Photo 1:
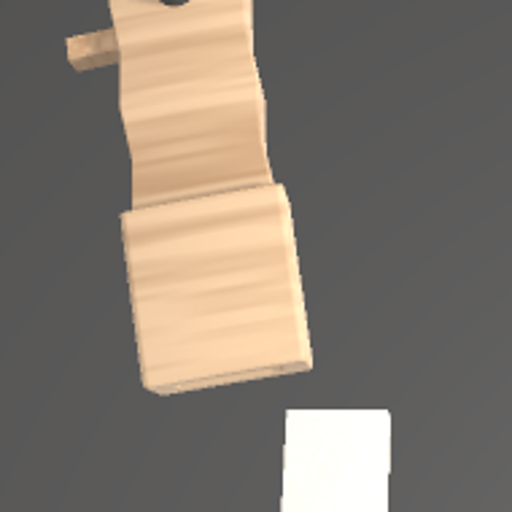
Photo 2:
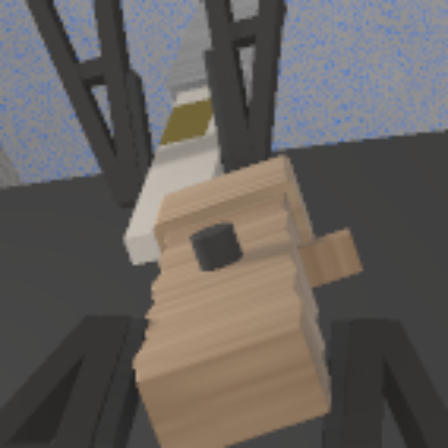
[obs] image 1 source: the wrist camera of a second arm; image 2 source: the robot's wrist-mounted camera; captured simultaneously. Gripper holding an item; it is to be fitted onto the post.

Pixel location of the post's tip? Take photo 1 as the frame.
(339, 414)

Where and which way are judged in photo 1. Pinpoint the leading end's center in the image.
(230, 378)

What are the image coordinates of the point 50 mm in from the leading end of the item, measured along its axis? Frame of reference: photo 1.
(182, 5)

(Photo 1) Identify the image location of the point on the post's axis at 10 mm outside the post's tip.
(342, 338)

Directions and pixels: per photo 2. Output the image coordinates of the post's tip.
(165, 244)

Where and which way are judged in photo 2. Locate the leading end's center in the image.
(236, 212)

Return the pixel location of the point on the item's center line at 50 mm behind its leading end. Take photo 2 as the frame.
(235, 297)

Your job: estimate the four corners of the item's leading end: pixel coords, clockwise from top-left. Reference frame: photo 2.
(160, 196), (287, 153), (312, 229), (187, 271)

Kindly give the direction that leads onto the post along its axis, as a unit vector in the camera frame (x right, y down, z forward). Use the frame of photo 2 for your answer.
[0.00, -0.55, 0.84]

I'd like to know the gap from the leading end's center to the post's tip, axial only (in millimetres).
3.5 mm

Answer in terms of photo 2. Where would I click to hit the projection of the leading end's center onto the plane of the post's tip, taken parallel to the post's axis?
(239, 202)

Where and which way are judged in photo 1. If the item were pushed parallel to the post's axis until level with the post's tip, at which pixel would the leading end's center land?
(228, 405)

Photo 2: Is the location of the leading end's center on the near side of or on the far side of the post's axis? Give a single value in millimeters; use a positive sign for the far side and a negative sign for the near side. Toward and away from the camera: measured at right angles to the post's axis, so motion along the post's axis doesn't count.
-10.3

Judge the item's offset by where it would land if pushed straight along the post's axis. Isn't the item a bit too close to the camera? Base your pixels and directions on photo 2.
Yes

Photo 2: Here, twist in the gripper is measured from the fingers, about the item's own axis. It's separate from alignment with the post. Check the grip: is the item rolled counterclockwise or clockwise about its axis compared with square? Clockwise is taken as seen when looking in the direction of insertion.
counterclockwise

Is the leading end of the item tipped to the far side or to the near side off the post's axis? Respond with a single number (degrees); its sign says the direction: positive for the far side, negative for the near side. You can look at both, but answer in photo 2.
16

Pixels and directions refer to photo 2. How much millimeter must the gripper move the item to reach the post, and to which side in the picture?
9.2 mm to the left

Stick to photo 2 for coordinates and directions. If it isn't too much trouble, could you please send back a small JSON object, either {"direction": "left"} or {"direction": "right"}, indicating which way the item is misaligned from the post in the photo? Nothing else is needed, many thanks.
{"direction": "right"}

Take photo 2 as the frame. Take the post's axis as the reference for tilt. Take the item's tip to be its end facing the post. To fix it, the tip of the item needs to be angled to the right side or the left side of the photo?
It needs to be angled to the right side.

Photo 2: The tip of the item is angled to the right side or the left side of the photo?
It is angled to the left side.
